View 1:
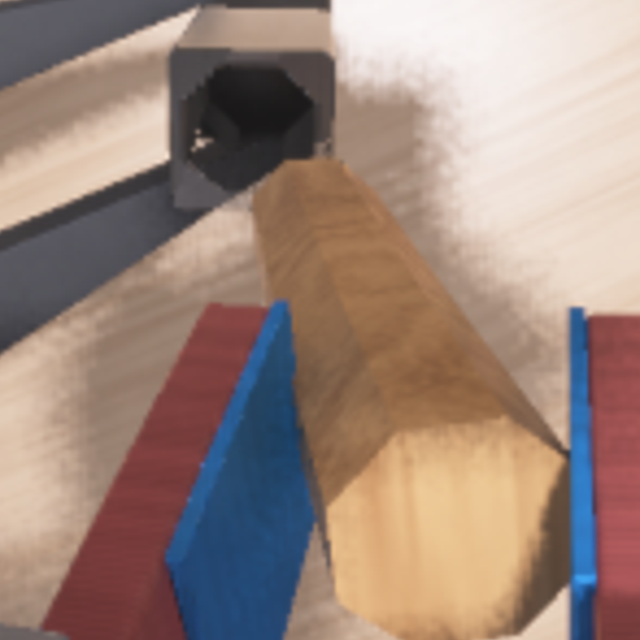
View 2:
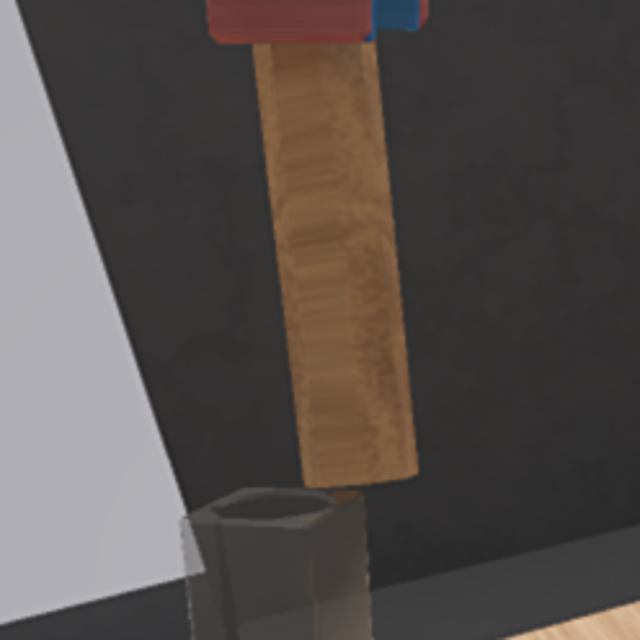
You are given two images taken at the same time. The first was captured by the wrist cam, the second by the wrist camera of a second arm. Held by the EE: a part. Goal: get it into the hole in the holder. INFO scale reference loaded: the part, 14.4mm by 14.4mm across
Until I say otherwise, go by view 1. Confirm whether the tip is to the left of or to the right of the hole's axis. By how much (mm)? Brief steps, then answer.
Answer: Tip at [314, 219], hole at [250, 132]
Gap along the axis ≈ 1.9 mm
Pushed straight in, it lands at [314, 214]
Its miss has a component of 73.1 px to the right
Scale that way ≈ 8.66 px/mm
Offset = 73.1 / 8.66 = 8.4 mm
=> 8.4 mm right
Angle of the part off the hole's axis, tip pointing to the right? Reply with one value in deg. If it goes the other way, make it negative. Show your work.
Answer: Tip at [314, 219]
50 mm back along its center line: [383, 376]
If it were straight, that would be at [314, 436]
The difference has a component of 63.3 px to the right
At about 13.34 px/mm, that's 63.3 / 13.34 = 4.7 mm
Its tail end leans asin(4.7 / 50) = 5° that way, so its tip points to the left
=> -5
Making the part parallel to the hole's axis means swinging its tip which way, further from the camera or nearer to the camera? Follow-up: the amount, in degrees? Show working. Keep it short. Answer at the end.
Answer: Tip at [314, 219]
50 mm back along its center line: [383, 376]
If it were straight, that would be at [314, 436]
The difference has a component of 62.8 px nearer to the camera
At about 11.51 px/mm, that's 62.8 / 11.51 = 5.5 mm
Its tail end leans asin(5.5 / 50) = 6° that way, so its tip points further from the camera
=> 6 degrees nearer
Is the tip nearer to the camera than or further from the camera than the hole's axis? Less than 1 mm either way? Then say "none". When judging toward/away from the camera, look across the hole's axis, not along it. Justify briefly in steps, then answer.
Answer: View 1: tip at [314, 219], hole at [250, 132]
View 2: tip at [361, 480], hole at [273, 504]
Let g be the gap along the axis, d the offset away from view 1's camera, and s the offset to the right in view 1
s ≈ 8.4 mm
In view 1 it looks 8.1 mm out along the axis: 0.27 g + 0.96 d - 0.11 s = 8.1
In view 2 it looks 2.3 mm out along the axis: 0.98 g - 0.12 d + 0.18 s = 2.3
Solving: g = 1.9 mm, d = 8.9 mm
=> further
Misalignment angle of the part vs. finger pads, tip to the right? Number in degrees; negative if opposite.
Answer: -17
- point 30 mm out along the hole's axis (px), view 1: [230, 218]
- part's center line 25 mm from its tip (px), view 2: [340, 291]
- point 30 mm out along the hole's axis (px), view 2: [253, 271]
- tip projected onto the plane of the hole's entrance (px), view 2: [362, 494]
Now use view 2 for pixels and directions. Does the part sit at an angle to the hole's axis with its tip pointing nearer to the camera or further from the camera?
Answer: nearer
